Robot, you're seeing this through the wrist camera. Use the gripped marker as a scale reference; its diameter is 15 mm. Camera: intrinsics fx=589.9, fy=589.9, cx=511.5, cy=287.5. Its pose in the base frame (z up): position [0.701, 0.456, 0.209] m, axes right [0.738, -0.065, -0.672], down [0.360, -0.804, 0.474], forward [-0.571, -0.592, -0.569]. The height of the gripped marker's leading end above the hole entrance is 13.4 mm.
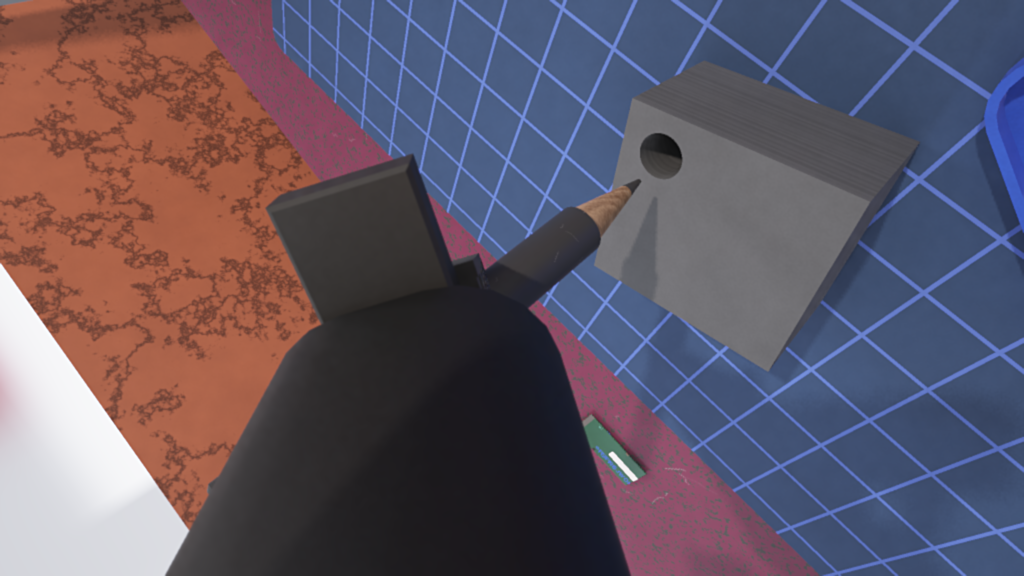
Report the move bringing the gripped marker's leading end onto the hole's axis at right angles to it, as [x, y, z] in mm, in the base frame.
[-0.8, 3.0, 0.0]
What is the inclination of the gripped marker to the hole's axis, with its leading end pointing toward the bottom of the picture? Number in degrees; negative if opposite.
-4
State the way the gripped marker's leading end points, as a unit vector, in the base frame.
[0.02, 0.11, -0.99]
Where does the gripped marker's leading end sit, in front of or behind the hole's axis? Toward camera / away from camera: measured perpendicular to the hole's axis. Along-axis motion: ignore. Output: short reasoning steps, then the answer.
Leading end at [639, 180], hole at [660, 156]
Gap along the axis ≈ 13.4 mm
Pushed straight in, it lands at [661, 165]
Its miss has a component of 3.9 px away from the viewer
Scale that way ≈ 2.58 px/mm
Offset = 3.9 / 2.58 = 1.5 mm
Final answer: behind
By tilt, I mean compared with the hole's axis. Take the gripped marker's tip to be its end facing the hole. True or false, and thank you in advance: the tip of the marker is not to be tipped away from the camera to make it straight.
False
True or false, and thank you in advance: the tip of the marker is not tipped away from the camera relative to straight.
True
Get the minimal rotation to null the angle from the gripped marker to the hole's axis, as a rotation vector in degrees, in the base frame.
[-6, 1, 0]
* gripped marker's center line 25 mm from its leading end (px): [590, 220]
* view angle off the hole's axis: 37°
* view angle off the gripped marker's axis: 45°
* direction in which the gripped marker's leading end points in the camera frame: [0.67, -0.55, 0.49]
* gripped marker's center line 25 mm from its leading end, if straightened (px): [591, 212]
